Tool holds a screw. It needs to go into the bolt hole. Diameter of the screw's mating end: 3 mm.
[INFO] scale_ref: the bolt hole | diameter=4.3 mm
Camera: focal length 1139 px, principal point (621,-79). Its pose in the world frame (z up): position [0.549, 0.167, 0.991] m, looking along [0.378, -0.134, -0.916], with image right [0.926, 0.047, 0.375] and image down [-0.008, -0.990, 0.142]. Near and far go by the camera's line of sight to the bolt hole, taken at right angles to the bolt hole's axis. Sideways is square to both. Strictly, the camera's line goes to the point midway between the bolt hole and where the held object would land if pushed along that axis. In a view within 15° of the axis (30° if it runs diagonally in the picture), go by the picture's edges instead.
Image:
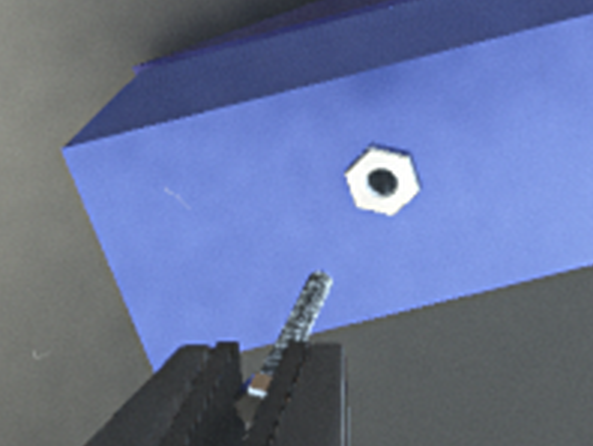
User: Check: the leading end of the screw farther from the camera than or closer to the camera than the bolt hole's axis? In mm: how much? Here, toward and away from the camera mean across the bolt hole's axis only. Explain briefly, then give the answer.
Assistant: Tip at (320,280), bolt hole at (381,183)
Gap along the axis ≈ 39.8 mm
Pushed straight in, it lands at (380,135)
Its miss has a component of 44.9 px closer to the camera
Scale that way ≈ 5.99 px/mm
Offset = 44.9 / 5.99 = 7.5 mm
Answer: Closer, 7.5 mm
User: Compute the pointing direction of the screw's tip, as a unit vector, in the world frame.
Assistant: [0.43, 0.25, -0.87]
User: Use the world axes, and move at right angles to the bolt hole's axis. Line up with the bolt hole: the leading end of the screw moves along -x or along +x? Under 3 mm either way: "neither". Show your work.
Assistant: Move right ≈ 2.9 mm, along [0.90, -0.33, 0.29]
Move farther from the camera ≈ 7.5 mm, along [-0.28, -0.94, -0.22]
x: 2.9 × 0.9 + 7.5 × -0.28 = 0.5 mm
Answer: neither
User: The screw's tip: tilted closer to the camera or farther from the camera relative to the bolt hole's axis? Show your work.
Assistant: If it were straight, the screw would be seen about 34° from end-on
It's seen about 44° from end-on
Its tail end leans 44 - 34 = 10° farther from the camera, so its tip points closer to the camera
Answer: Closer
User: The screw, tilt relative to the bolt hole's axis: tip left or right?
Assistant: Right
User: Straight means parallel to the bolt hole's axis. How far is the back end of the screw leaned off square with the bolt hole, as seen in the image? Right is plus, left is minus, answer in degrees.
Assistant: -3°
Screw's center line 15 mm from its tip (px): (274,374)
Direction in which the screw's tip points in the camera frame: [0.08, -0.38, 0.92]
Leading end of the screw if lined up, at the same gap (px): (323,339)
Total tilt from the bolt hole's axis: 10 degrees
